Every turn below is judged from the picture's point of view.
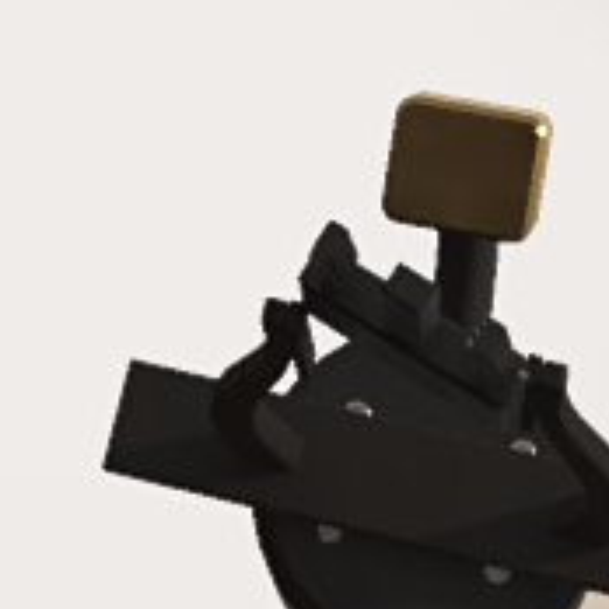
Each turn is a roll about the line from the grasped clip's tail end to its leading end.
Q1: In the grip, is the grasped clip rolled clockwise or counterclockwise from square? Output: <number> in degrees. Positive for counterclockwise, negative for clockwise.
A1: -20
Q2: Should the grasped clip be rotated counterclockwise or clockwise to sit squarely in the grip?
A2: Counterclockwise
